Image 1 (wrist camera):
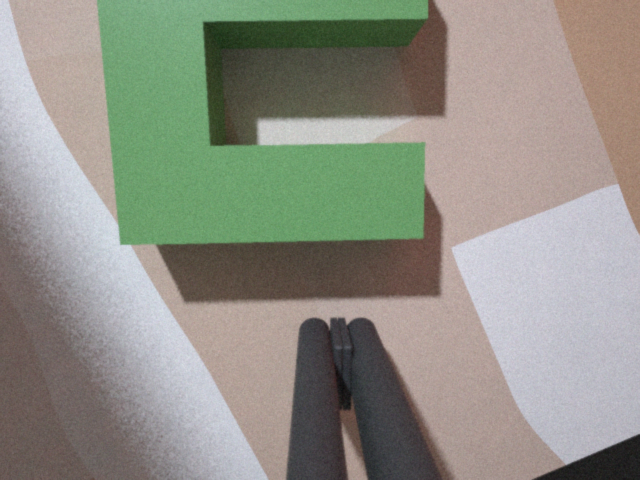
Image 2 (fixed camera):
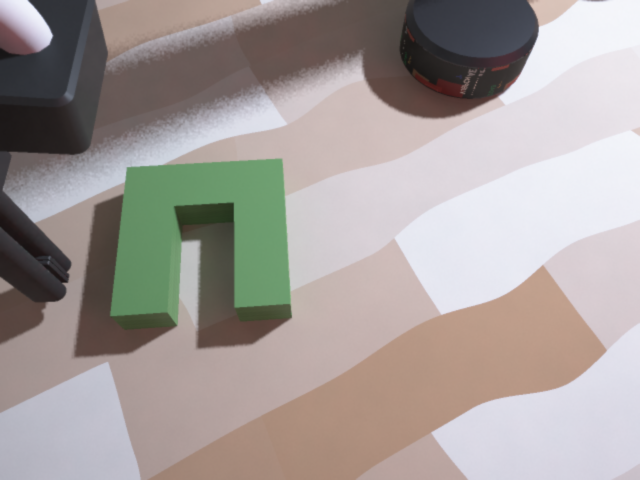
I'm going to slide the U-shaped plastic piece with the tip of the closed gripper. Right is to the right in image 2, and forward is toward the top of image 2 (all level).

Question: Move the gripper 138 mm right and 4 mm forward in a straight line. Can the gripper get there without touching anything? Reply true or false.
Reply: false
